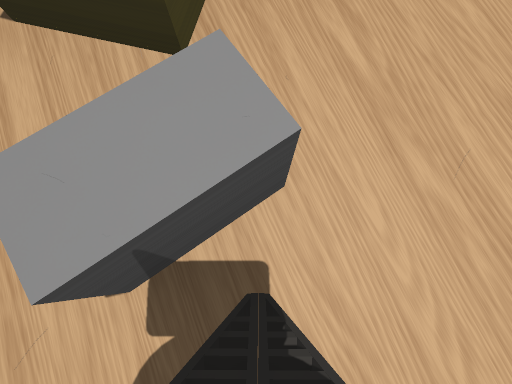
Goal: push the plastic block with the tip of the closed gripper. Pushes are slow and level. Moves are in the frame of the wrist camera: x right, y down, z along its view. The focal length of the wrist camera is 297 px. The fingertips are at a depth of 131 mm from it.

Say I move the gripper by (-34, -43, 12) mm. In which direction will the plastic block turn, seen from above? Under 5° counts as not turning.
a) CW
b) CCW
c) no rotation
c

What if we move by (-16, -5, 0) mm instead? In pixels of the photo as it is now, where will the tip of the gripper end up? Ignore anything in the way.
(221, 291)
